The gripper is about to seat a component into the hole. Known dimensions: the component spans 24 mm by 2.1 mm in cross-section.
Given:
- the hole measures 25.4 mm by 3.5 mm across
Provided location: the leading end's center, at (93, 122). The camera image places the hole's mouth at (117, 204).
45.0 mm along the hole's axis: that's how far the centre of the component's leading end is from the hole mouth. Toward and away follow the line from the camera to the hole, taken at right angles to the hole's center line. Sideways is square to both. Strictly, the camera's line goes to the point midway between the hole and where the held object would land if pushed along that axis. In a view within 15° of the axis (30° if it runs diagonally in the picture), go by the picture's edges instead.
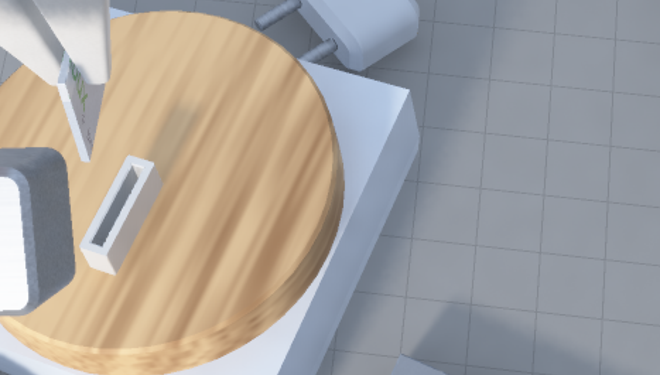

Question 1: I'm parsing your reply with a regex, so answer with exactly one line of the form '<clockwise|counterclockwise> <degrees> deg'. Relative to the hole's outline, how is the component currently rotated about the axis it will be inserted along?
counterclockwise 18 deg

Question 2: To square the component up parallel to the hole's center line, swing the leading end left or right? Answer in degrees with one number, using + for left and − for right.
-5

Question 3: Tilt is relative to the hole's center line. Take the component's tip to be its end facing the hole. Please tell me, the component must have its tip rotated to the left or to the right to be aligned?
To the right.

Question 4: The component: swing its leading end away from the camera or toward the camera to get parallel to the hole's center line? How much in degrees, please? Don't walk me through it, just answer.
Away, 2 degrees

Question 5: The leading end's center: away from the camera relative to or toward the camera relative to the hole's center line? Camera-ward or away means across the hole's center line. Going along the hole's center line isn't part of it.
Toward

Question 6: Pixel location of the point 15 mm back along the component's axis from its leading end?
(82, 86)

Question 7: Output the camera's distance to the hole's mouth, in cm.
52.0 cm

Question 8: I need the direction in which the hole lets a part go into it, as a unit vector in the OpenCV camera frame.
[0.19, 0.54, 0.82]

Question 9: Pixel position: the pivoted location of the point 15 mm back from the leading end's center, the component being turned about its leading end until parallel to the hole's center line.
(78, 90)

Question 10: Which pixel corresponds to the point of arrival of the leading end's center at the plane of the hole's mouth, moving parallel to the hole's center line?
(135, 210)
